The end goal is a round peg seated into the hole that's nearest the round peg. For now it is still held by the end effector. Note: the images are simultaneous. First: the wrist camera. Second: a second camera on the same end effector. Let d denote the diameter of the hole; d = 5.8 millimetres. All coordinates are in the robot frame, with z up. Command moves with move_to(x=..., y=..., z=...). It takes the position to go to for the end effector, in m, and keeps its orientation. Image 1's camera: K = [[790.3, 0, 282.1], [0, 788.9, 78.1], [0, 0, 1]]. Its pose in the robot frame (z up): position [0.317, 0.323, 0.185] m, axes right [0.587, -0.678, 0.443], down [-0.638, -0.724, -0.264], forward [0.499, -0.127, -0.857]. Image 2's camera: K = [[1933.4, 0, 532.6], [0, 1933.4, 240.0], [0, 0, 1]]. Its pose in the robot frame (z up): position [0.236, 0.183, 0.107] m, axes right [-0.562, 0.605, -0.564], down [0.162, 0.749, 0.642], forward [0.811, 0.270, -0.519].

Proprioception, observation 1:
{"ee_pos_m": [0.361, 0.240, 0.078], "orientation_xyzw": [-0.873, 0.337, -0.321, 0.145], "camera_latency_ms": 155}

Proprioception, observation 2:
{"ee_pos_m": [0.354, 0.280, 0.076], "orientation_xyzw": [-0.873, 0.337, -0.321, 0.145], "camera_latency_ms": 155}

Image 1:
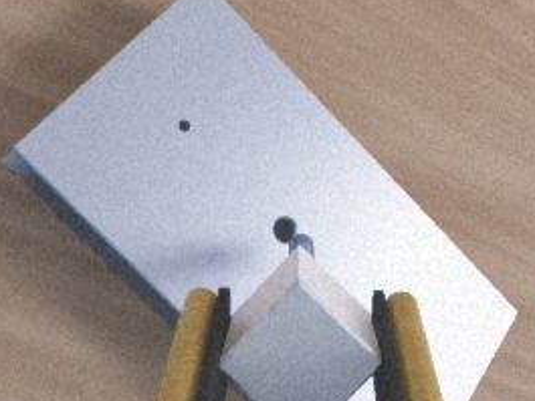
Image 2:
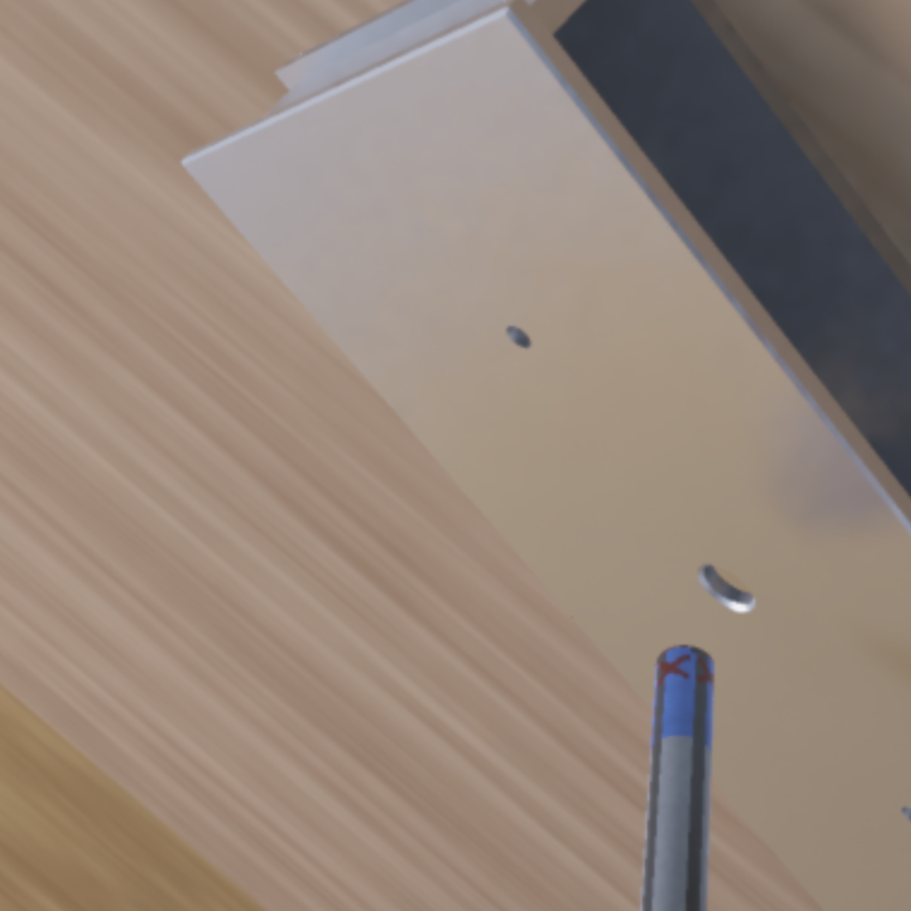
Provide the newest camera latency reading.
155 ms
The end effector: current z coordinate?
0.076 m
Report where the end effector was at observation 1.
[0.361, 0.240, 0.078]
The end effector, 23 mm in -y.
move_to(x=0.354, y=0.257, z=0.076)
